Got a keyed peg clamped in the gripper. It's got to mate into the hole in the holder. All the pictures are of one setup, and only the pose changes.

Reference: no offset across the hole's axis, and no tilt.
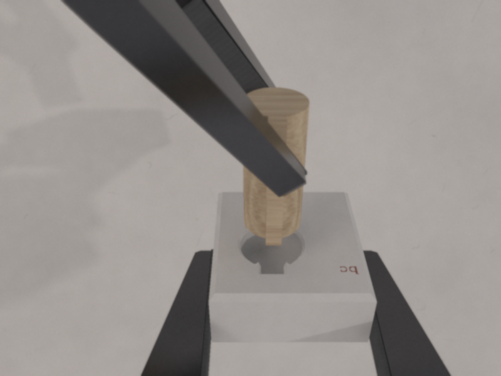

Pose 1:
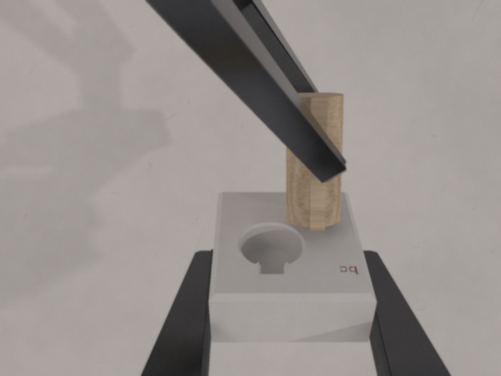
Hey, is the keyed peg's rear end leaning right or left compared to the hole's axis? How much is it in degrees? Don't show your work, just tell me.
left, 3°
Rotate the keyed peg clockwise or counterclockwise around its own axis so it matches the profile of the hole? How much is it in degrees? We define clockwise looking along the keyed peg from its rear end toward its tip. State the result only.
0°
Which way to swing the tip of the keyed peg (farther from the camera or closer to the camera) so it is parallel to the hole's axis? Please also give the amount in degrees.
farther, 20°
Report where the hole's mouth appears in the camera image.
(271, 243)
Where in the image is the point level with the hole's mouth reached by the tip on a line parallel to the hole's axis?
(312, 227)
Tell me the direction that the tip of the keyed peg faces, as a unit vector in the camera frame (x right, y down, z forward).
[0.02, 0.96, 0.26]
